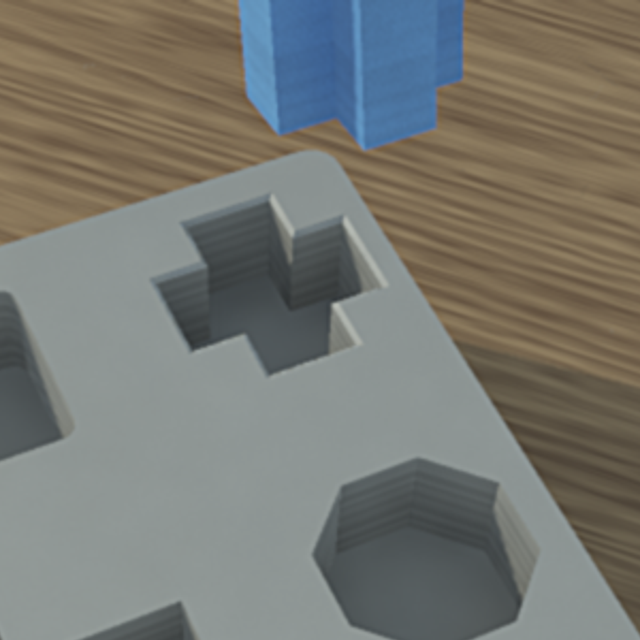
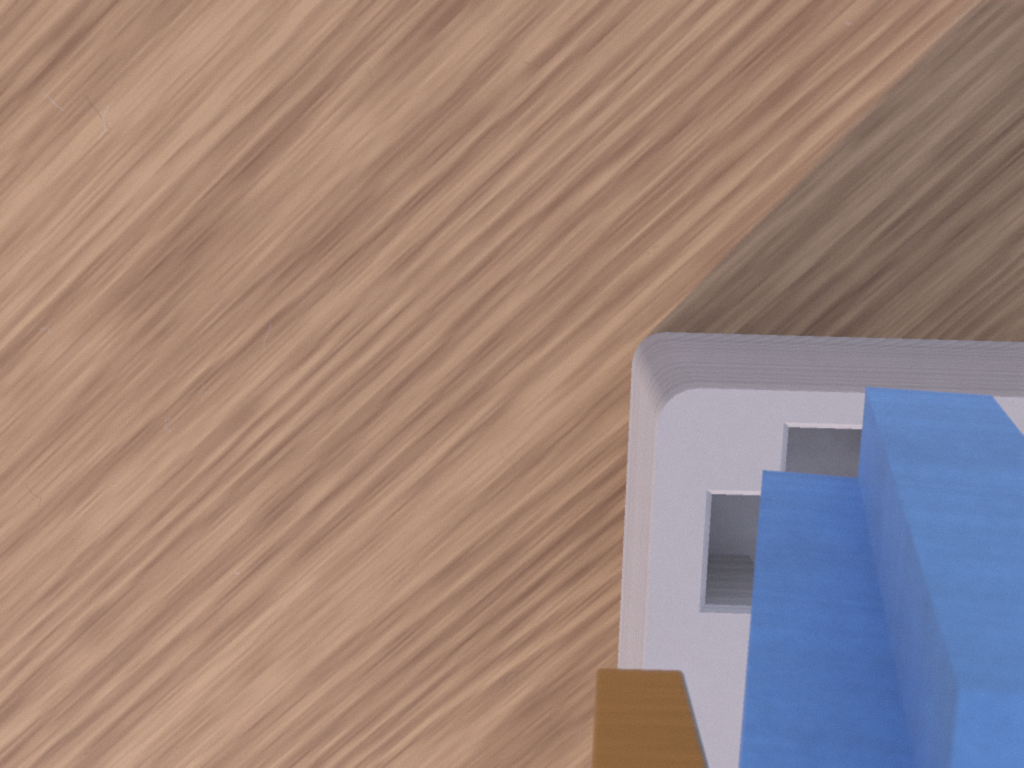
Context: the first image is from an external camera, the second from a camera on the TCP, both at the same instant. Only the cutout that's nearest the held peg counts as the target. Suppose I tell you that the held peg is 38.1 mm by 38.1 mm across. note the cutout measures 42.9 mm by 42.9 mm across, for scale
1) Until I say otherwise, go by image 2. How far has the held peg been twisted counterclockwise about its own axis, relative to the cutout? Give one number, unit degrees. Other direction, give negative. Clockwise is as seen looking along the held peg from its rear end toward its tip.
0.0

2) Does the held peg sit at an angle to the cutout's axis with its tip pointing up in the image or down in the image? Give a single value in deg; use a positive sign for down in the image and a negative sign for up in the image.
0.8

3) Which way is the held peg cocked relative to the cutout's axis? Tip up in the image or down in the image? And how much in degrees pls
down, 0.8°

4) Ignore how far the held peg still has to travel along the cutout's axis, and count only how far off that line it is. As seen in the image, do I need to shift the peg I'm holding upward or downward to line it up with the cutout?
downward

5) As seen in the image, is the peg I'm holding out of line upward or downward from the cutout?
upward

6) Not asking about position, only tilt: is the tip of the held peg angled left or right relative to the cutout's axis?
right

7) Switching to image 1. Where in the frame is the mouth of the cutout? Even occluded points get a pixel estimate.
[269, 282]

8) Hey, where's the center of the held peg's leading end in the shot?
[354, 88]

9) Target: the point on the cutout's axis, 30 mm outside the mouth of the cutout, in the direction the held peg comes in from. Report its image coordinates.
[270, 180]

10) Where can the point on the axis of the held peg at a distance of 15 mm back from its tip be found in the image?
[352, 17]

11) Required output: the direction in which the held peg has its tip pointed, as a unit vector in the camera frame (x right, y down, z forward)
[0.03, 0.69, 0.72]

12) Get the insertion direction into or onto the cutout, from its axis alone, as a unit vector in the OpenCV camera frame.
[-0.05, 0.54, 0.84]

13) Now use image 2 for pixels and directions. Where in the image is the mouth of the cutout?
[839, 555]

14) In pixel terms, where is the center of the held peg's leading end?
[913, 539]

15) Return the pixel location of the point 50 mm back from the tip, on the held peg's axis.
[971, 726]

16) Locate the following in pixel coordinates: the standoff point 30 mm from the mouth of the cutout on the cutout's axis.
[891, 631]

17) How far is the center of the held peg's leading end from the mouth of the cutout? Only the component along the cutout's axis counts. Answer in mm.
44 mm

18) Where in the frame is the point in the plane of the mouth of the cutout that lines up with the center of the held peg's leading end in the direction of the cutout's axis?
[828, 445]

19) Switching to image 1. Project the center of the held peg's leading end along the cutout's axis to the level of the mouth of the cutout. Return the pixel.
[344, 244]

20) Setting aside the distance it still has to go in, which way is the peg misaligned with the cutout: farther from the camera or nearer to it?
Farther

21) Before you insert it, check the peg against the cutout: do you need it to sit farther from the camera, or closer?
Closer

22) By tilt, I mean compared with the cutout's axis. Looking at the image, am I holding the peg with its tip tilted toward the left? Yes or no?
No

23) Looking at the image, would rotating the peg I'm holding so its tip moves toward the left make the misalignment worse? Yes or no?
No
